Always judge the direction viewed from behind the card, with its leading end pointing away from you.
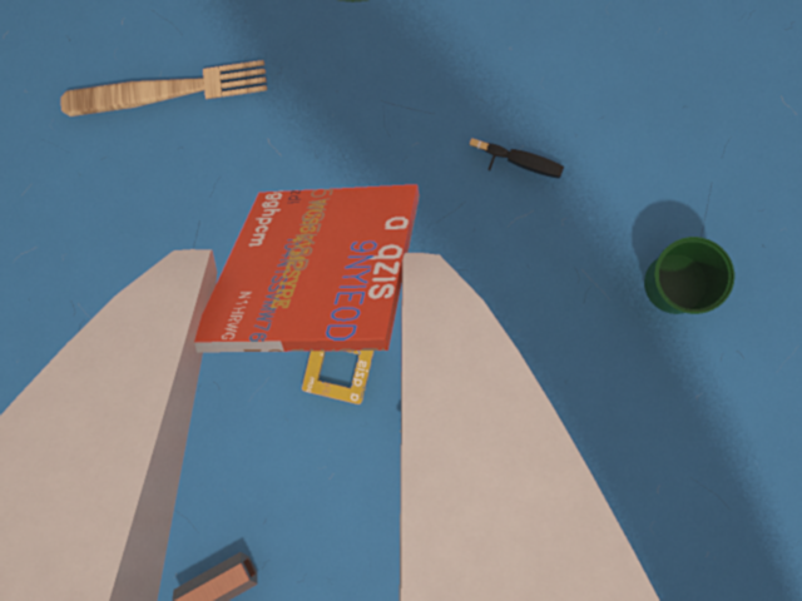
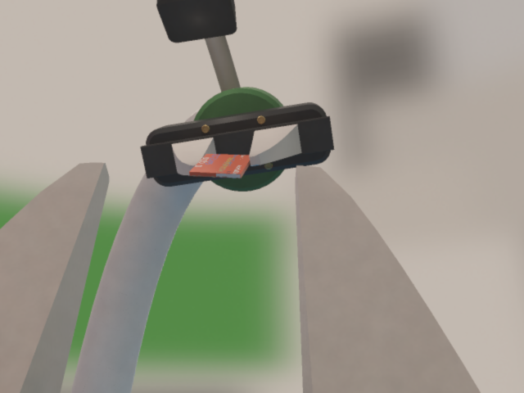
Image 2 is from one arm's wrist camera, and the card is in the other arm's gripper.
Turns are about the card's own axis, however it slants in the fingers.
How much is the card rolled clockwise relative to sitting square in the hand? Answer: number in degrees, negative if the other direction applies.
-9

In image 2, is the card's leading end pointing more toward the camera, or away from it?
toward

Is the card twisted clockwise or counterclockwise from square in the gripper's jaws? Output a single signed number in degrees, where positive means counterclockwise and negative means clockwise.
9
